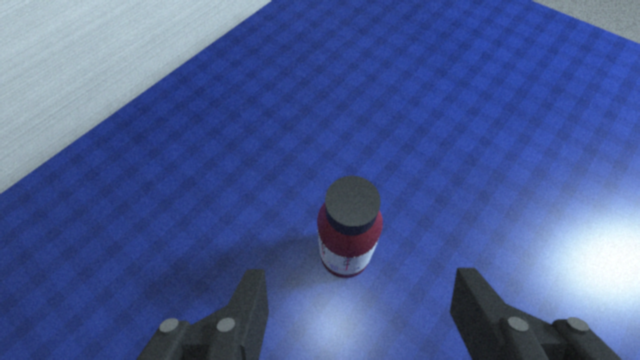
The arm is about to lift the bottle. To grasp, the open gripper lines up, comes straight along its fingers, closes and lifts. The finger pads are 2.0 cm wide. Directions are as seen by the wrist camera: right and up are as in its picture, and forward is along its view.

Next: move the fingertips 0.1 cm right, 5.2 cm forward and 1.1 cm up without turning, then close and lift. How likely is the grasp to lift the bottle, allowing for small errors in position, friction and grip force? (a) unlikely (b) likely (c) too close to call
a

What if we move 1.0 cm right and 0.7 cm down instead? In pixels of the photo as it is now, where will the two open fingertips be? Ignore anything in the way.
[295, 311] and [482, 311]

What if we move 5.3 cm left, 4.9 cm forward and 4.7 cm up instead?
[176, 164] and [305, 162]
